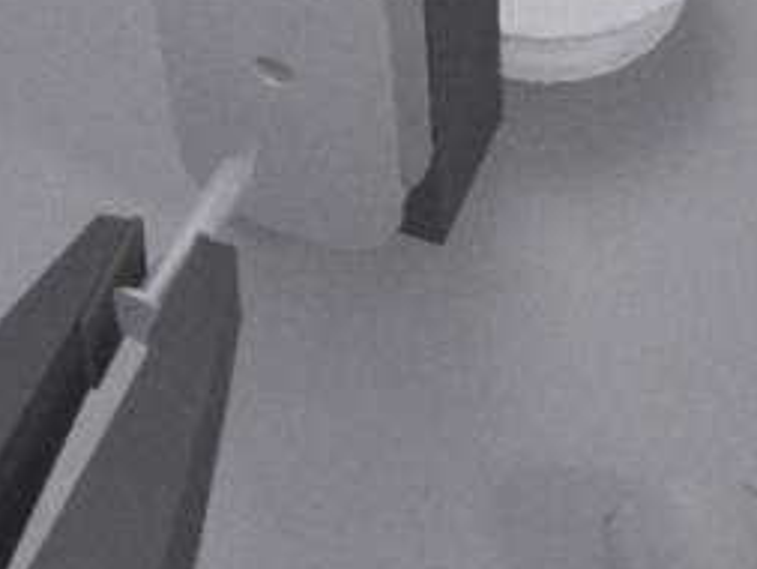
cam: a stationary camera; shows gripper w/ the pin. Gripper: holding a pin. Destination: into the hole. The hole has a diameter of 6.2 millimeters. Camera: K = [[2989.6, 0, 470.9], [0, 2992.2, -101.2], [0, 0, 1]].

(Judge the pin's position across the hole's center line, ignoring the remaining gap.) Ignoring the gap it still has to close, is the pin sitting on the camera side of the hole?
Yes

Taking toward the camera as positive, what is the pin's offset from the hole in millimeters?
3.3 mm

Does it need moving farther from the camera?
Yes.

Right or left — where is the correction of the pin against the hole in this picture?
Left

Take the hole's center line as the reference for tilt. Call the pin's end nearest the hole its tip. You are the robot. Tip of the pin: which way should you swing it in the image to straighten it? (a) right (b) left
b

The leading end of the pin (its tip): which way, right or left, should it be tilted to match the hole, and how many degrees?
Left, 4.7°

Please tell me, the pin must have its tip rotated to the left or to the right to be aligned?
To the left.
